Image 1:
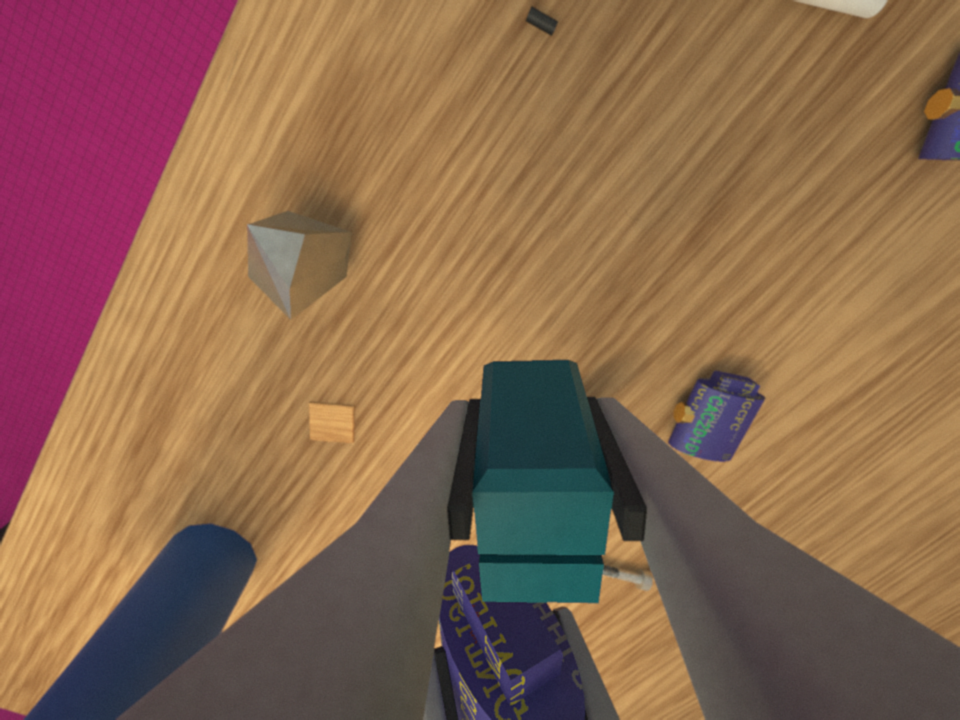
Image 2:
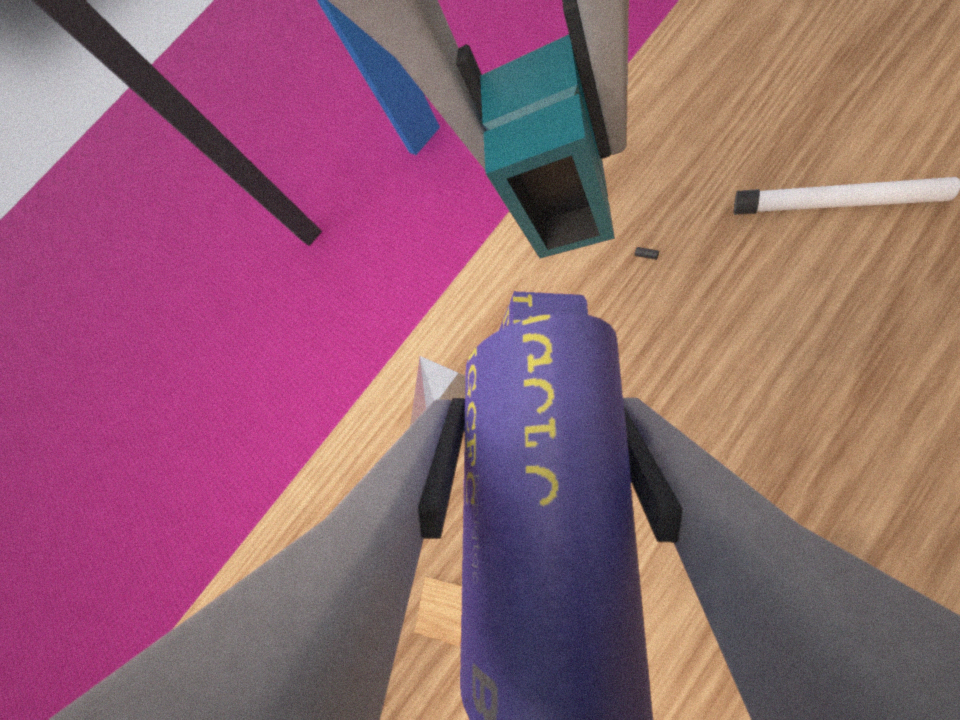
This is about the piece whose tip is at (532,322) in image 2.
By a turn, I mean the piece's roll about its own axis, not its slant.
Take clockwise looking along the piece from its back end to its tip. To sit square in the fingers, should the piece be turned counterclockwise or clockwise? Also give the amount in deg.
10° counterclockwise
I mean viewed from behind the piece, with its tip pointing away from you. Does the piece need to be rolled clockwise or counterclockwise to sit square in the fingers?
counterclockwise
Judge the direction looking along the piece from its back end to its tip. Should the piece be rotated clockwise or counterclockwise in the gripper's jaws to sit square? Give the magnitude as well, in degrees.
10° counterclockwise
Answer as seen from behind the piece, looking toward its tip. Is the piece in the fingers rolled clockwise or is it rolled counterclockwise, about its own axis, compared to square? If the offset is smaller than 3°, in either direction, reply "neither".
clockwise
